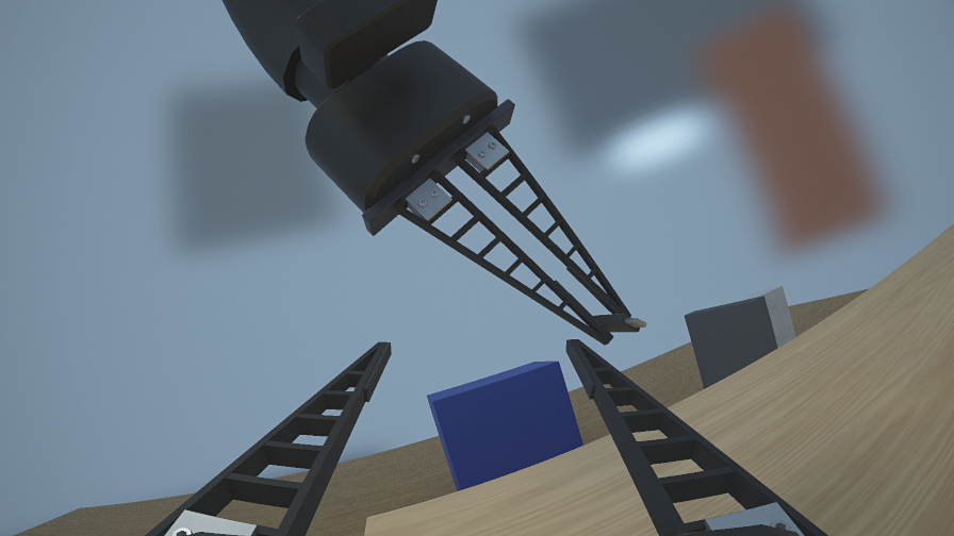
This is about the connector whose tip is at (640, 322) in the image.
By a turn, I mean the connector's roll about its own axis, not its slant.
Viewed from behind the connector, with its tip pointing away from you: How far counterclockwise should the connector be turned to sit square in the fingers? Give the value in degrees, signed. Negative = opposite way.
26
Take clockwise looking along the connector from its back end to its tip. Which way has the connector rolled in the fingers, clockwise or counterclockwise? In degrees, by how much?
Clockwise, 26 degrees
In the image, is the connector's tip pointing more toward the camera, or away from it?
Toward
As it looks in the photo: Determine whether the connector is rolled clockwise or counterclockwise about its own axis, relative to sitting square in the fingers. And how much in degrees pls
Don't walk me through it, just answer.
Counterclockwise, 26 degrees
